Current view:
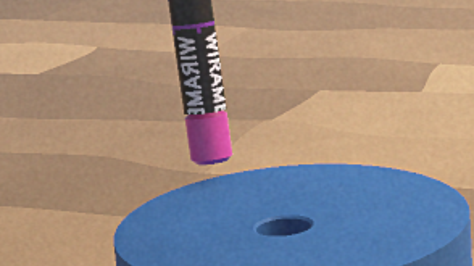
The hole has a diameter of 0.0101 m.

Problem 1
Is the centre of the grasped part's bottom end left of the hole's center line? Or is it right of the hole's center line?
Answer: Left
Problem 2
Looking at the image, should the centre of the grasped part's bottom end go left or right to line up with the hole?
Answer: Right
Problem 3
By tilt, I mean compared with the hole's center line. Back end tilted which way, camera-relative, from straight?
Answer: Away from the camera.
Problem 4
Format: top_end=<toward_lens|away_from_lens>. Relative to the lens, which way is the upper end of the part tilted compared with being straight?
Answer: top_end=away_from_lens
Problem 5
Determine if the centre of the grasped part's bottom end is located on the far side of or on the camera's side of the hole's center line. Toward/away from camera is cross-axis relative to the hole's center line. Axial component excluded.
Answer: Far side
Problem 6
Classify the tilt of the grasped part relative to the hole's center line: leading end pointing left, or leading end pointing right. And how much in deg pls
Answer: 3° right
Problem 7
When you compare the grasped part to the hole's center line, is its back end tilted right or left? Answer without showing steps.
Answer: Left
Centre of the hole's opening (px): [283, 225]
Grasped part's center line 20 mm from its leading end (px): [198, 63]
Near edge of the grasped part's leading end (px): [212, 164]
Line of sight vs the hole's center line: 70°
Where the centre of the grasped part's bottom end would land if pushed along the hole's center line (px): [213, 177]
